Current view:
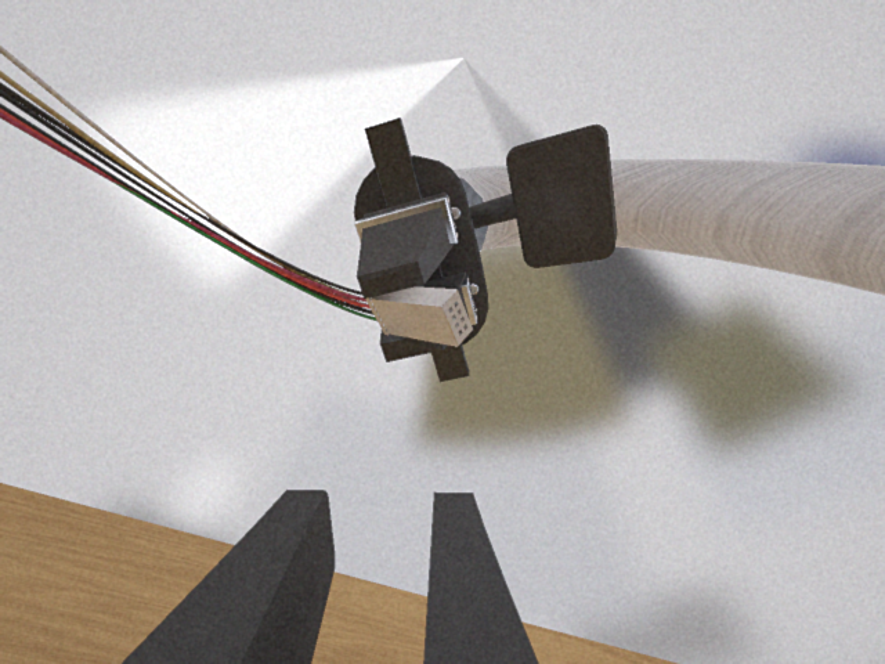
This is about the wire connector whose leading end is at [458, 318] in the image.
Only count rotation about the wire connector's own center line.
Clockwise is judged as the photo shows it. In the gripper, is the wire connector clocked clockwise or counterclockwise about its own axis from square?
counterclockwise
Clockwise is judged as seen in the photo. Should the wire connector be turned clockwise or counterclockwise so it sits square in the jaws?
clockwise
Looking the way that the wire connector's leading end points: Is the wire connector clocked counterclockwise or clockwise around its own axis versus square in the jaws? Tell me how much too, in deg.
13 deg clockwise
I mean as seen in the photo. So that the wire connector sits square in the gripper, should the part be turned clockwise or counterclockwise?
clockwise
